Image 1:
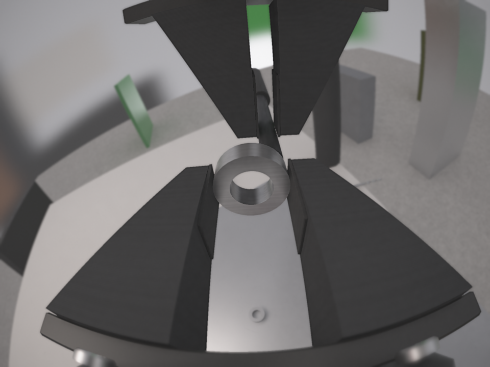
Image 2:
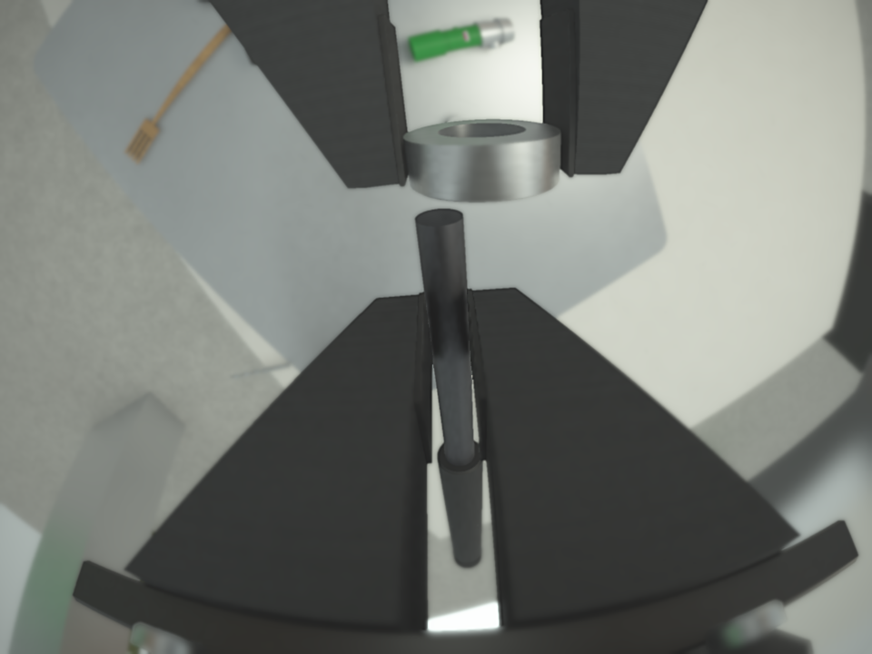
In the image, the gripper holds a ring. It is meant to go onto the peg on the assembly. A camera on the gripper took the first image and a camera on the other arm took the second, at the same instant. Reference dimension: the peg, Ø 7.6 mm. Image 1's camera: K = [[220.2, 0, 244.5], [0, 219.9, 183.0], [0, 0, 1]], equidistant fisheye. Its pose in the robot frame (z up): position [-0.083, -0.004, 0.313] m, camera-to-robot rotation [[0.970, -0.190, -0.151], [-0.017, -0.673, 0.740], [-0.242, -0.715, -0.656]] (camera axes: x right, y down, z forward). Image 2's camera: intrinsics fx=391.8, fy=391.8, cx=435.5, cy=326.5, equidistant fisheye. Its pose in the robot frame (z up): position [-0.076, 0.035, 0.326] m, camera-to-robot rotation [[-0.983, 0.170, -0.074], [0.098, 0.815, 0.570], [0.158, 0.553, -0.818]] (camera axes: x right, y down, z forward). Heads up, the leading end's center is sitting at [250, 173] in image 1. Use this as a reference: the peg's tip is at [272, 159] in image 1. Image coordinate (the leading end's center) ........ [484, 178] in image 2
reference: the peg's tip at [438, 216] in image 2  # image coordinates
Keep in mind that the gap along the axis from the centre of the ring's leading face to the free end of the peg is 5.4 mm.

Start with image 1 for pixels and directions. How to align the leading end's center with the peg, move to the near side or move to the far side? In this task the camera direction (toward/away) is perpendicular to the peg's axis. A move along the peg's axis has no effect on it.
near side

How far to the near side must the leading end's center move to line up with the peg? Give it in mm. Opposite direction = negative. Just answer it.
+1

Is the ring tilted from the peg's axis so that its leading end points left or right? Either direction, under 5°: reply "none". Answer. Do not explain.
none

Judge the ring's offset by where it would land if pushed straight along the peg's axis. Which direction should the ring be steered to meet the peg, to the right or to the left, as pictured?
It should be steered to the right.

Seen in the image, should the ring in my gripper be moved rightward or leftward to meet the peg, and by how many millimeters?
Rightward, 7 mm
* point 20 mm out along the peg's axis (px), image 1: [279, 202]
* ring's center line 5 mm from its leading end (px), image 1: [251, 183]
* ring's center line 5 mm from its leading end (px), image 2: [482, 146]
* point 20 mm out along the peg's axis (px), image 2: [426, 85]
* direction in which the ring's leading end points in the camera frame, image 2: [0.09, 0.78, 0.61]
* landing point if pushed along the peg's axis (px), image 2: [485, 210]
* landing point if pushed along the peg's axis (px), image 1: [250, 163]
